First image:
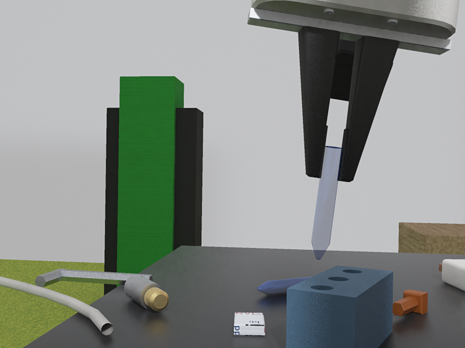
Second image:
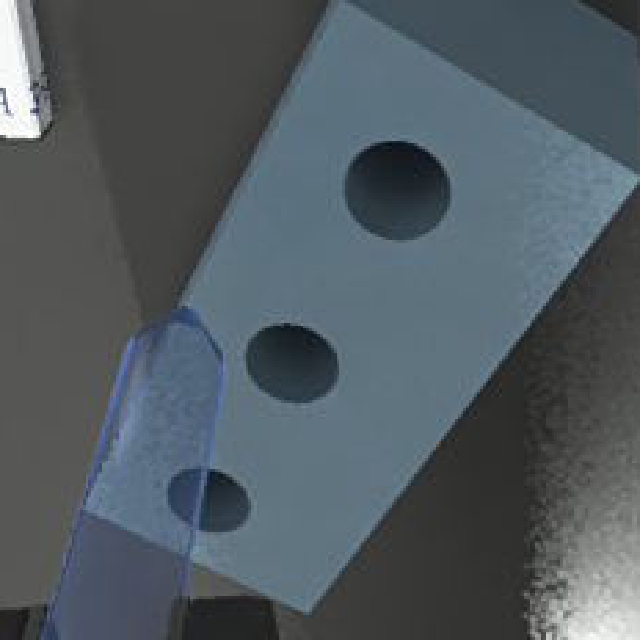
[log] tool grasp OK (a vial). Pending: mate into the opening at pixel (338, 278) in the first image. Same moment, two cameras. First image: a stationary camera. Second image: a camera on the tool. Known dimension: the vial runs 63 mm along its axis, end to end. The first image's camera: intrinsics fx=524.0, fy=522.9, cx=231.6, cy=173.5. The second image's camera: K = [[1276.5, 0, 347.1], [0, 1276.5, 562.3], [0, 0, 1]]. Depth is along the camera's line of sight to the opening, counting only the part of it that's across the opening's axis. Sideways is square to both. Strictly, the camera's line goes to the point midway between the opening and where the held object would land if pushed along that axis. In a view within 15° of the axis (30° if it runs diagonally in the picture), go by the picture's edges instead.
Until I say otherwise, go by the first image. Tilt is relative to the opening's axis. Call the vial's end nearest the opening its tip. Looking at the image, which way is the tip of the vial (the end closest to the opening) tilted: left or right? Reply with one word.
left
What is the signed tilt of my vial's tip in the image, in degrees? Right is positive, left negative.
-7°
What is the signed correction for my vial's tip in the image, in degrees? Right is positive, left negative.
7°
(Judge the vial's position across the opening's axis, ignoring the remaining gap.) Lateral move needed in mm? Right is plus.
10.9 mm
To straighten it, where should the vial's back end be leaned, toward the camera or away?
It should be leaned toward the camera.
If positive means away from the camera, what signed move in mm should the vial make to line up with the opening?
-9.4 mm
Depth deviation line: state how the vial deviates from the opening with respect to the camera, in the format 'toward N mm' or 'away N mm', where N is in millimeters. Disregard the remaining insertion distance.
away 9.4 mm
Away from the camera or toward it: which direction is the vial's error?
Away from the camera.
